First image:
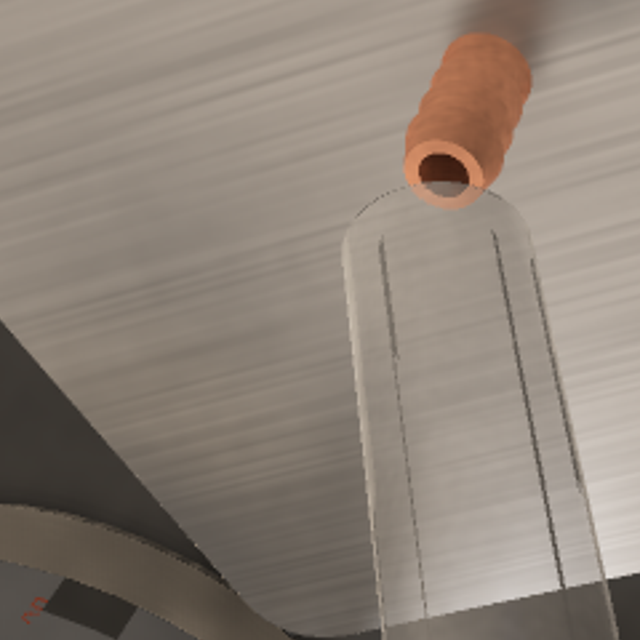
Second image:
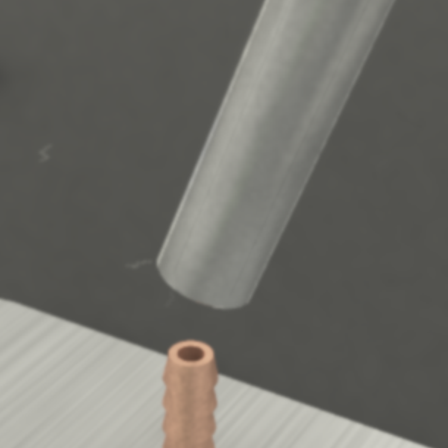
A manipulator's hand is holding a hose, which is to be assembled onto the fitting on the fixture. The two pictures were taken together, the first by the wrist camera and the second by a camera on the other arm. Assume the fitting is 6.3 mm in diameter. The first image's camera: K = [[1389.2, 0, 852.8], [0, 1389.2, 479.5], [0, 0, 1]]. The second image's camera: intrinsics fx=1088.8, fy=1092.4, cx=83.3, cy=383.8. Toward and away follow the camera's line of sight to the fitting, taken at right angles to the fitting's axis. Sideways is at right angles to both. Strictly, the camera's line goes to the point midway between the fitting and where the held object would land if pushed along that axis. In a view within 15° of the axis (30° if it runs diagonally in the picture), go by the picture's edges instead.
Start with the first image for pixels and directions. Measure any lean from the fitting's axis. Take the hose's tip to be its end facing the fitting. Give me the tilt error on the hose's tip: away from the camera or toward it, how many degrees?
Toward the camera, 3°
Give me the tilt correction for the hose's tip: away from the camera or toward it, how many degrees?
Away from the camera, 3°
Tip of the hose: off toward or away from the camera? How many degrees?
Toward, 3°
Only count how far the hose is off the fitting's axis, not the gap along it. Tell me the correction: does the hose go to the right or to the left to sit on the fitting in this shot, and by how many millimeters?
To the left, 1.4 millimeters
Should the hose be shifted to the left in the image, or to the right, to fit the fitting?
It should be shifted to the left.
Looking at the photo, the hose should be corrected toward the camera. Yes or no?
No
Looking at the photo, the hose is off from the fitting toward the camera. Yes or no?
Yes
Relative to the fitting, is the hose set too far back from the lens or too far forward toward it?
Too far forward toward the lens, 0.9 mm.
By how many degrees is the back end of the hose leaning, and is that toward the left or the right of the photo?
20°, toward the right.
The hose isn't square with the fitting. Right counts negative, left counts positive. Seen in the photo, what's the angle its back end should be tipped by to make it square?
20°
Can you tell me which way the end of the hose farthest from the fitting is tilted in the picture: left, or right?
Right
